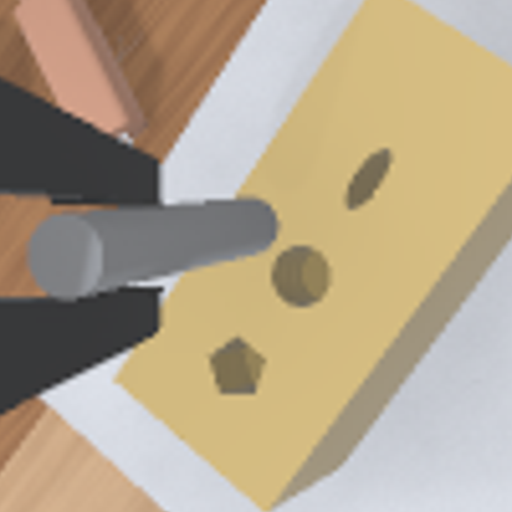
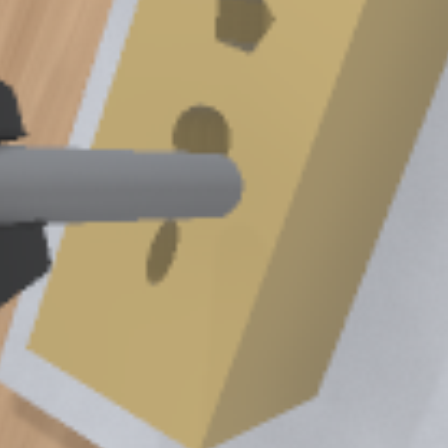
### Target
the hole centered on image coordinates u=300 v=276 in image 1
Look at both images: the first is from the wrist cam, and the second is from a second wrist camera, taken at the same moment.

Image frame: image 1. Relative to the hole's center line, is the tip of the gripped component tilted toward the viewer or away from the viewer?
away

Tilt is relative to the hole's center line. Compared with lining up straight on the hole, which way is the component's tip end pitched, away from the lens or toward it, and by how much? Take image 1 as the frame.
Away from the lens, 3°

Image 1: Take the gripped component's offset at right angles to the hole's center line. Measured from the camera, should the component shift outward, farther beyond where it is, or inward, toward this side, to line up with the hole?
Inward

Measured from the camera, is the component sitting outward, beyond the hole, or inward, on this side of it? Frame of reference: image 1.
Outward

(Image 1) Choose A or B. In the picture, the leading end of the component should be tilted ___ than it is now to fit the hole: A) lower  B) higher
A

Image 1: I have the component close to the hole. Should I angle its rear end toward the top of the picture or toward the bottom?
Top

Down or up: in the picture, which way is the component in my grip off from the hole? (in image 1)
up

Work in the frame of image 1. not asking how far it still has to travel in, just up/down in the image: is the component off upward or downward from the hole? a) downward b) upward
b
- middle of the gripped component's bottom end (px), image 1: (250, 226)
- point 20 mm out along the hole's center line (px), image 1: (260, 278)
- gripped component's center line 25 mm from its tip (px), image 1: (197, 234)
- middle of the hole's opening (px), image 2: (201, 138)
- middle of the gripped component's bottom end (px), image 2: (215, 185)
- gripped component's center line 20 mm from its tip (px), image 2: (138, 185)
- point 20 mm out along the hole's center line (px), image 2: (134, 142)
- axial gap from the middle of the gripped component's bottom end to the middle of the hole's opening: 9 mm
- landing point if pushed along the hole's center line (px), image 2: (243, 182)
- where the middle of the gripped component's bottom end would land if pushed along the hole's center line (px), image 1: (269, 227)
